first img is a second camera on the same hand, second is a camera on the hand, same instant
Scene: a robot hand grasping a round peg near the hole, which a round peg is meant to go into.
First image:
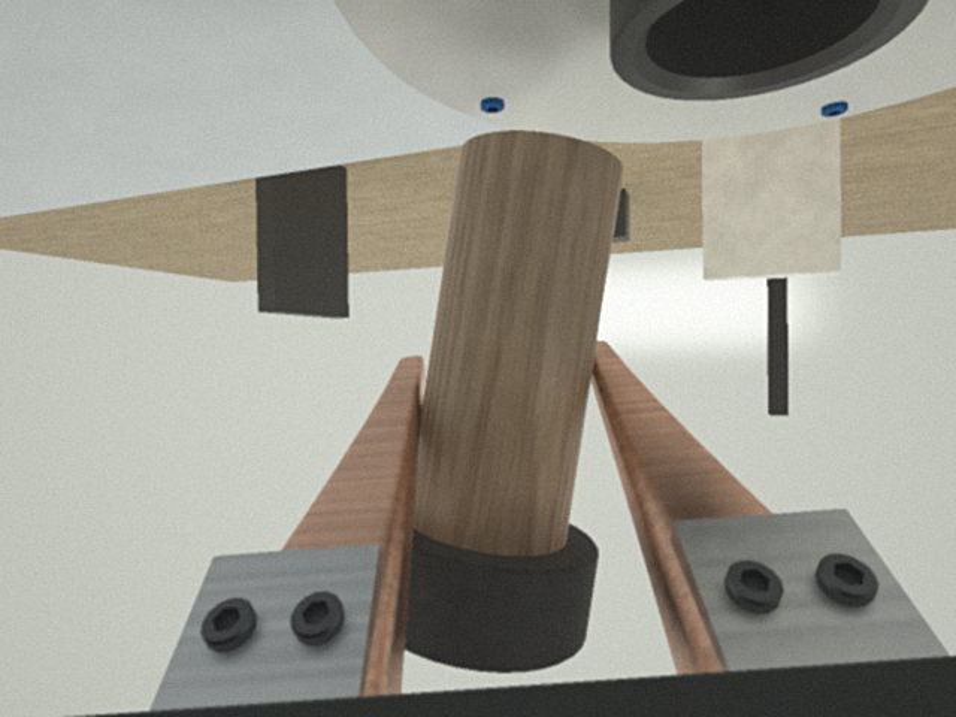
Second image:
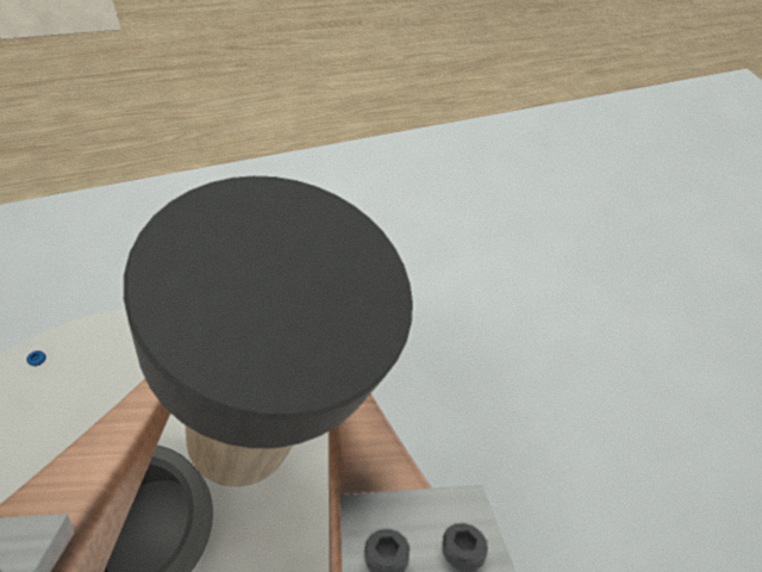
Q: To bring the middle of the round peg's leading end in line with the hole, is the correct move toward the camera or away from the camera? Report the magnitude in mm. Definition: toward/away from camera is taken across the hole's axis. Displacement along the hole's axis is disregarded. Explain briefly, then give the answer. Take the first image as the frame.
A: The first image: tip at (541, 163), hole at (754, 41)
The second image: tip at (241, 432), hole at (126, 521)
Let g be the gap along the axis, d the offset away from the first image's camera, and s the offset to the right in the first image
s ≈ -28.6 mm
In the first image it looks 10.5 mm out along the axis: 0.9 g + 0.42 d + 0.08 s = 10.5
In the second image it looks -25.2 mm across the axis (down is positive): -0.81 d + 0.58 s = -25.2
Solving: g = 9.2 mm, d = 10.6 mm
Final answer: Toward, 10.6 mm
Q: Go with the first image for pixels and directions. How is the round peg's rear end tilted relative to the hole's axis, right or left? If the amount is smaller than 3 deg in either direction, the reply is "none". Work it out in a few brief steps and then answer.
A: Tip at (541, 163)
50 mm back along its center line: (492, 481)
If it were straight, that would be at (544, 485)
The difference has a component of 49.8 px left
At about 6.31 px/mm, that's 49.8 / 6.31 = 7.9 mm
Its rear end leans asin(7.9 / 50) = 9° that way, so its tip points right
Final answer: Left
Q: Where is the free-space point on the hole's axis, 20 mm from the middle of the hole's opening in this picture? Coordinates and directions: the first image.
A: (756, 202)
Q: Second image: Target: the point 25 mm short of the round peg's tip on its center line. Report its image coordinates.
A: (250, 398)
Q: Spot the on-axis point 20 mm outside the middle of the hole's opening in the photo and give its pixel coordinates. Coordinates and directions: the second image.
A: (96, 509)
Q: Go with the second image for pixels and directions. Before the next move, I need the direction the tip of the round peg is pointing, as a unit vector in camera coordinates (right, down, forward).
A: [-0.31, 0.52, 0.79]
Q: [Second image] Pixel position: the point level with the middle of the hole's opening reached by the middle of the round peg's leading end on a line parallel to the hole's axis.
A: (244, 441)
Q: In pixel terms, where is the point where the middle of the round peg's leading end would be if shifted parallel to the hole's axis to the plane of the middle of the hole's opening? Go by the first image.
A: (540, 104)
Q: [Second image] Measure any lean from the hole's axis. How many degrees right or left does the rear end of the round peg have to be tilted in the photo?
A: 9° left.
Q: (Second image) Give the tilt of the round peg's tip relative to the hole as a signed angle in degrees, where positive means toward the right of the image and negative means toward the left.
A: -9°
